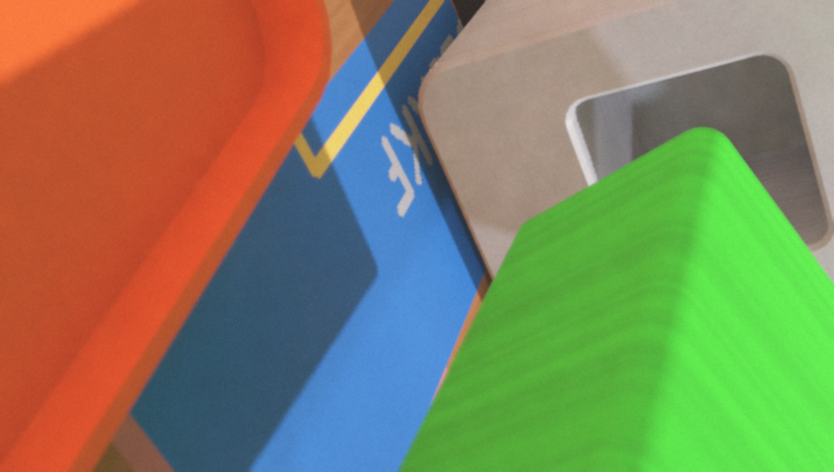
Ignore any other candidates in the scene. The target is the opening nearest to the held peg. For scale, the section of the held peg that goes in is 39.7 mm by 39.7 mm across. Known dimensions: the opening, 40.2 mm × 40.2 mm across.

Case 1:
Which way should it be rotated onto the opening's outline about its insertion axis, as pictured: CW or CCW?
CW
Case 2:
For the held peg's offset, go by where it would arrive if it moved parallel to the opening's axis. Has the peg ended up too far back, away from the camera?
No
